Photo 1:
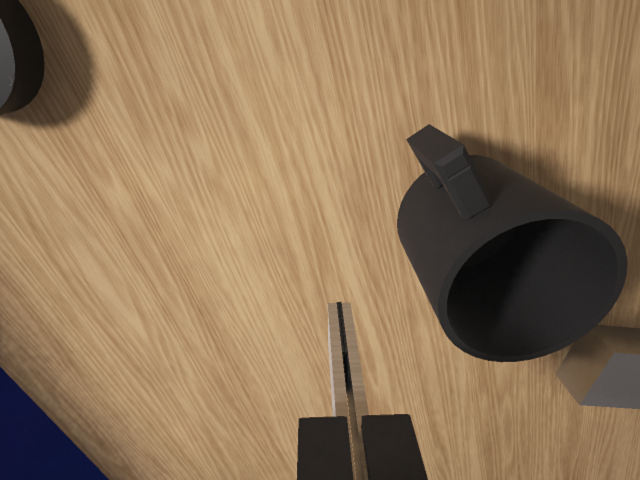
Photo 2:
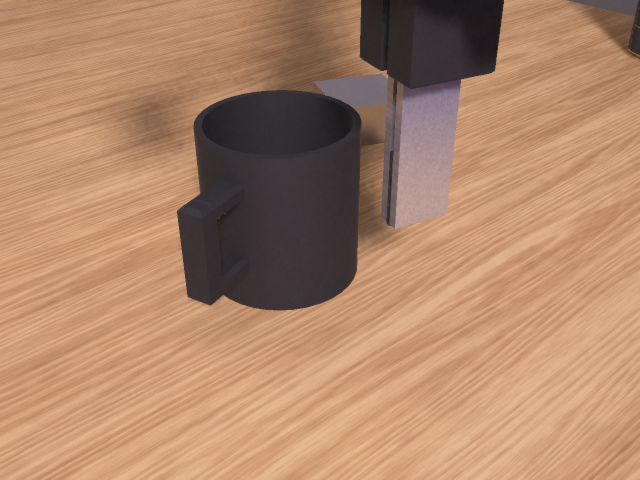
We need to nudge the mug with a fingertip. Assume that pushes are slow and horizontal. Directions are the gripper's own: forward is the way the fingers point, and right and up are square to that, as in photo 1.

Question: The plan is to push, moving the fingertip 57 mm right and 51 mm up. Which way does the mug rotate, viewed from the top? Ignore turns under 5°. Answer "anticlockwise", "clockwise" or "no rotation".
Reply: clockwise

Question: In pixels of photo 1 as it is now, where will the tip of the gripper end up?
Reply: (483, 215)

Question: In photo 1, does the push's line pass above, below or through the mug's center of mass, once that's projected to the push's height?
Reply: Above it
